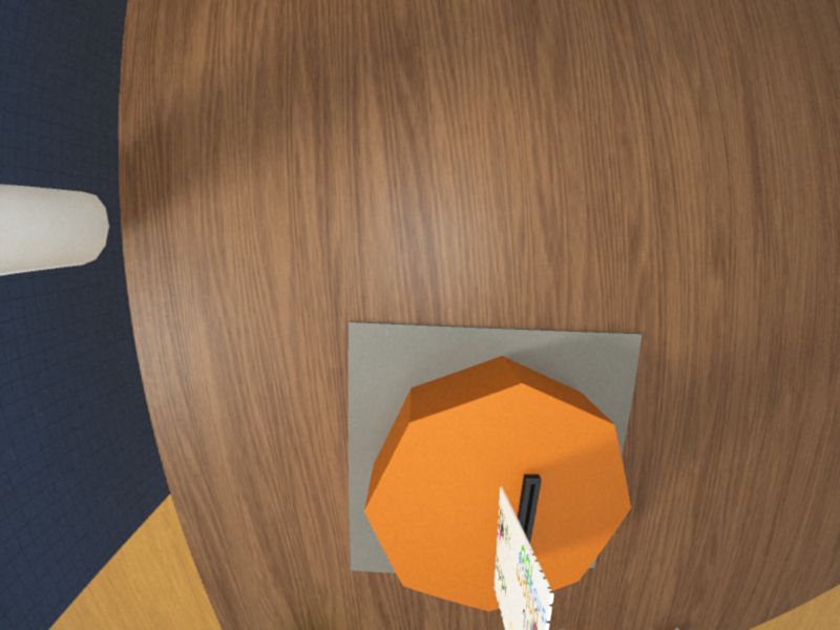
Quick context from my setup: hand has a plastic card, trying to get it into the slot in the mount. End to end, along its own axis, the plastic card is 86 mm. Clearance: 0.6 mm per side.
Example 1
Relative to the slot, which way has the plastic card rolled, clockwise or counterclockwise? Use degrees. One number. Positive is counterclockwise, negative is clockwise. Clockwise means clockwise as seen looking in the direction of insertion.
3
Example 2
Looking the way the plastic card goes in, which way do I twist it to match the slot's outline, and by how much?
Clockwise, 3°
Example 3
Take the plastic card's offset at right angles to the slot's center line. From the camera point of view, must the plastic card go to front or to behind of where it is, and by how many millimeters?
To behind, 7.9 mm
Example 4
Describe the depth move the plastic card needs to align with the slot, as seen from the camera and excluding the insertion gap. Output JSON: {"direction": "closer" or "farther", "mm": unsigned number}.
{"direction": "farther", "mm": 7.9}
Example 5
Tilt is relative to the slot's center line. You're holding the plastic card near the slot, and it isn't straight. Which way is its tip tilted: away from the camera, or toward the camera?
away
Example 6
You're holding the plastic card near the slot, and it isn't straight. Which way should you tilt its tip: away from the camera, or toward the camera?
toward
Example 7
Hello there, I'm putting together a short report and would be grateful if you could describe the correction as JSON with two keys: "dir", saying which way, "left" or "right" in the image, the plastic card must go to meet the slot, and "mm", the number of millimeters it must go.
{"dir": "right", "mm": 13.0}
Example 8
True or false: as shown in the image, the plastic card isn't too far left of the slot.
False
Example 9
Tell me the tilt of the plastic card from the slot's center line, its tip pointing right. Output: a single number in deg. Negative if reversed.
-3
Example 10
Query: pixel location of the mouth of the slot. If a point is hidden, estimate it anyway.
(525, 532)
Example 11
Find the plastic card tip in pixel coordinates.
(498, 539)
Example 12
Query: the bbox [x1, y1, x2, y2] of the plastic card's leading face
[494, 489, 501, 585]
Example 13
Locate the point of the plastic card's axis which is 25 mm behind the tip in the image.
(507, 567)
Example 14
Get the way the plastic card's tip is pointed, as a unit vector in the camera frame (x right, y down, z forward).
[0.00, 0.00, 1.00]
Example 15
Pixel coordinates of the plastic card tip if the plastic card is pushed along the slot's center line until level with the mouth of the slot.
(495, 528)
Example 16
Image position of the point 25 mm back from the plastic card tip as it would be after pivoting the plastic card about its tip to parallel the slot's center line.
(507, 574)
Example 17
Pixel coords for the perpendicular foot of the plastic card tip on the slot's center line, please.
(528, 543)
